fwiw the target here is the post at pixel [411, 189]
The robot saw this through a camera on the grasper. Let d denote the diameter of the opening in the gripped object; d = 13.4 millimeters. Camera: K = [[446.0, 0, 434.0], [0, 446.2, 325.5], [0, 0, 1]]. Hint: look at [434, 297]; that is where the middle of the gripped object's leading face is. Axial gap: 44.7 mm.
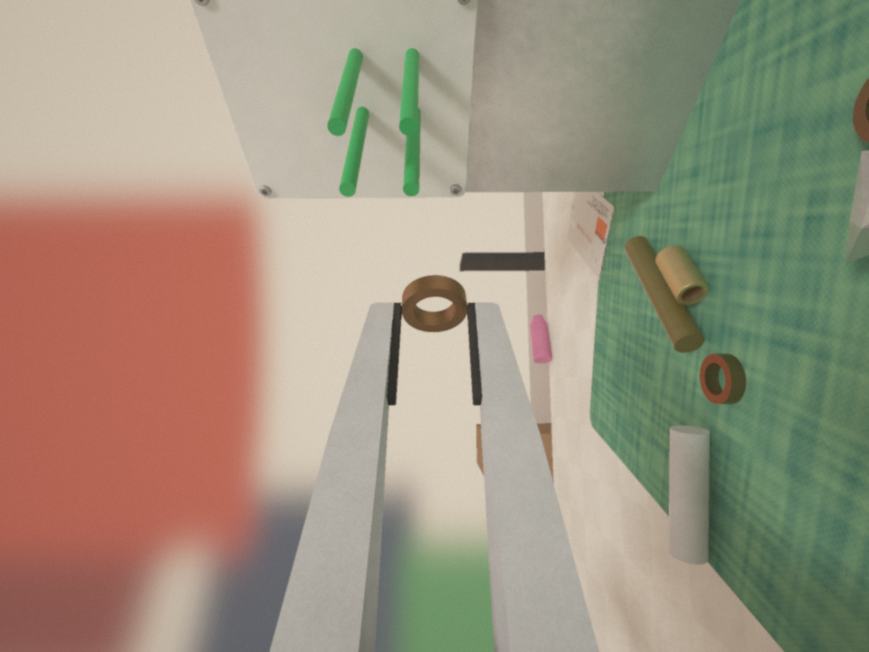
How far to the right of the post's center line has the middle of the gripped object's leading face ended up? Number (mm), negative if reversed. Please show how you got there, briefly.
Leading end at [434, 297], post at [411, 189]
Gap along the axis ≈ 44.7 mm
Pushed straight on, it lands at [432, 213]
Its miss has a component of 22.1 px right
Scale that way ≈ 2.65 px/mm
Offset = 22.1 / 2.65 = 8.3 mm
=> 8.3
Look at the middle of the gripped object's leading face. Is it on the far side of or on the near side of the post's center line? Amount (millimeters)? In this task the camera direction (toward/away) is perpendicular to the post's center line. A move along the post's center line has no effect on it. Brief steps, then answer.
Leading end at [434, 297], post at [411, 189]
Gap along the axis ≈ 44.7 mm
Pushed straight on, it lands at [432, 213]
Its miss has a component of 23.7 px to the far side
Scale that way ≈ 2.26 px/mm
Offset = 23.7 / 2.26 = 10.5 mm
=> 10.5 mm to the far side
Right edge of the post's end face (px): [419, 189]
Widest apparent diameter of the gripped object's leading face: 64 px
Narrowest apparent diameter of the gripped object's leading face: 44 px
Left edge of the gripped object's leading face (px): [401, 297]
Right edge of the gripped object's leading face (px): [466, 297]
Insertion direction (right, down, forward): [-0.01, -0.77, 0.64]
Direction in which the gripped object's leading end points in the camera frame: [-0.04, -0.77, 0.64]
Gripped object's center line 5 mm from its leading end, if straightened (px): [434, 309]
